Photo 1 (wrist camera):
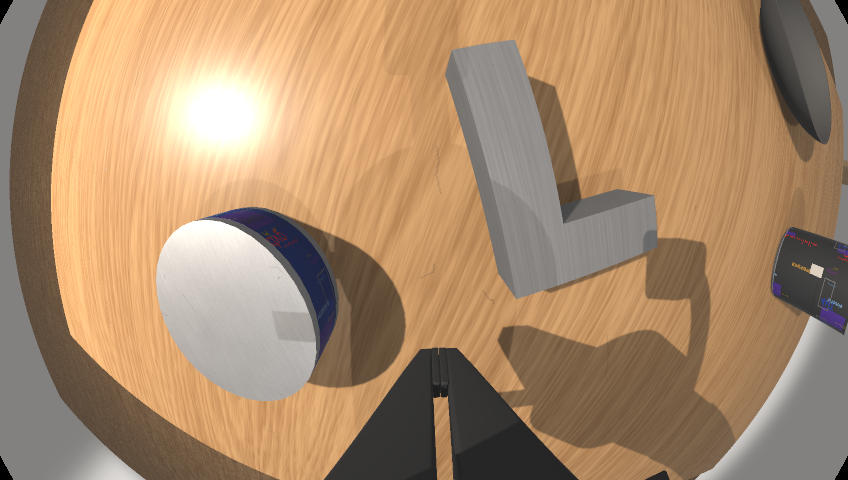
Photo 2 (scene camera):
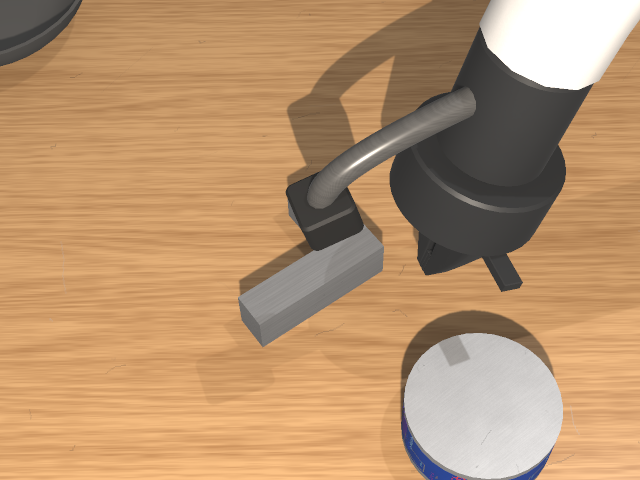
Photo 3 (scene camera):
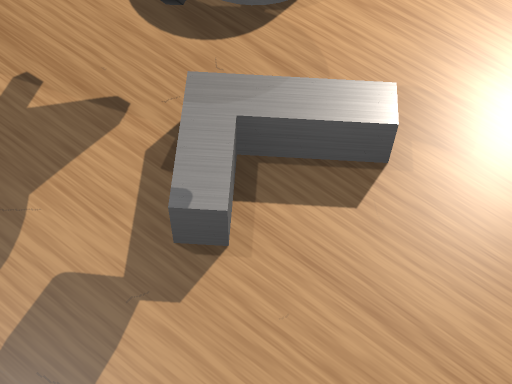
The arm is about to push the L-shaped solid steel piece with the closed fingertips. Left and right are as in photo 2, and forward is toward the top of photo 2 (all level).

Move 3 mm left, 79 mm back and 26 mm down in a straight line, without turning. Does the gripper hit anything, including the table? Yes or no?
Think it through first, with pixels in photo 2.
Path of the gripper's tip: (427, 266) to (427, 411)
Height above the table: 40 mm to 14 mm
After 40 mm, a finger hits the can at (445, 340).
Answer: Yes
